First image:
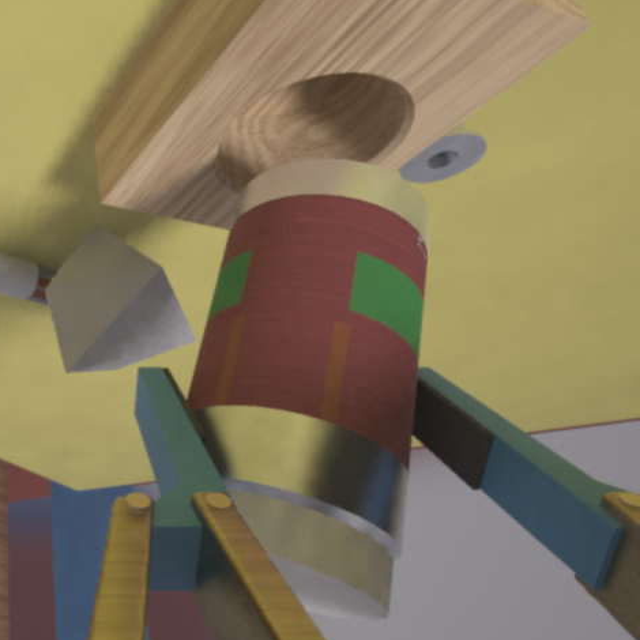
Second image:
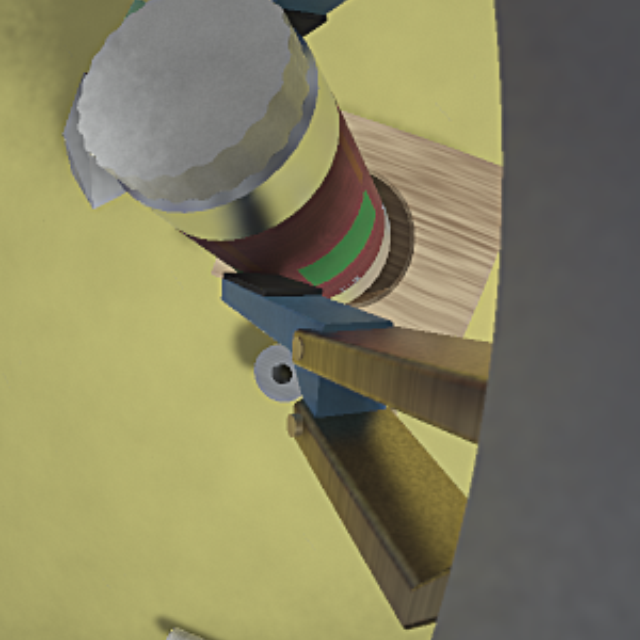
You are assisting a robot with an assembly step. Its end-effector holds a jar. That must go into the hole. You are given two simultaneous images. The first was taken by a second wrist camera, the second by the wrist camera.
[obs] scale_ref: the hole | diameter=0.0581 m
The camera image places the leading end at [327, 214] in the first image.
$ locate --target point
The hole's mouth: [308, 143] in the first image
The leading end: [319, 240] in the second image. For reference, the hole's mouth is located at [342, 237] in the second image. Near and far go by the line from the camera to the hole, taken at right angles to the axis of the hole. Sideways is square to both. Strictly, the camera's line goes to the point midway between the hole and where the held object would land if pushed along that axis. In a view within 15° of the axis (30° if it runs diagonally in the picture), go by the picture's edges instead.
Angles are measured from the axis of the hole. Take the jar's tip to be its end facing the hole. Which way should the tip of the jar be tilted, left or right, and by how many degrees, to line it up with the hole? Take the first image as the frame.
Left, 18 degrees
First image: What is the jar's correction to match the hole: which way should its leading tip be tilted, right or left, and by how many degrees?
Left, 18 degrees
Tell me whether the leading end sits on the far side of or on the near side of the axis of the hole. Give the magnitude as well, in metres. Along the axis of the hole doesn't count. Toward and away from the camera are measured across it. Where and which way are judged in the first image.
0.002 m to the far side
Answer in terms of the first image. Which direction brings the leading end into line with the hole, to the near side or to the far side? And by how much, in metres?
0.002 m to the near side
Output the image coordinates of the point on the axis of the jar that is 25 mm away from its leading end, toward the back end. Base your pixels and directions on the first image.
[316, 279]
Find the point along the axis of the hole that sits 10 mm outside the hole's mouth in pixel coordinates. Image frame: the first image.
[315, 167]
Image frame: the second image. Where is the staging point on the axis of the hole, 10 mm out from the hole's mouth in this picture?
[336, 238]
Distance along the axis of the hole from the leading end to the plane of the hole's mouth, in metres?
0.027 m
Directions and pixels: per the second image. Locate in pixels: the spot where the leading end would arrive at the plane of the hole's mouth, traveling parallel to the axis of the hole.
[337, 238]
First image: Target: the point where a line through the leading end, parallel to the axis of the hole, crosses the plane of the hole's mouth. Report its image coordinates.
[307, 147]
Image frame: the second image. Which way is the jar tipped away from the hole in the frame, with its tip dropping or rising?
dropping
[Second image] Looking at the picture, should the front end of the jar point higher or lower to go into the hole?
higher
